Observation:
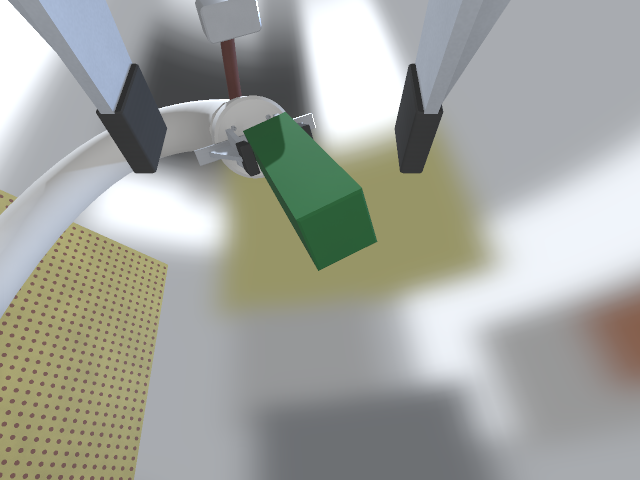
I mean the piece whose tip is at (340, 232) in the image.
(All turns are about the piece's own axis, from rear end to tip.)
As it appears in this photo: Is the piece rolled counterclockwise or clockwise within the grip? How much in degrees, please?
7 degrees counterclockwise
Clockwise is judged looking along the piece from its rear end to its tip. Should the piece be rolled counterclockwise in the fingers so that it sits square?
yes
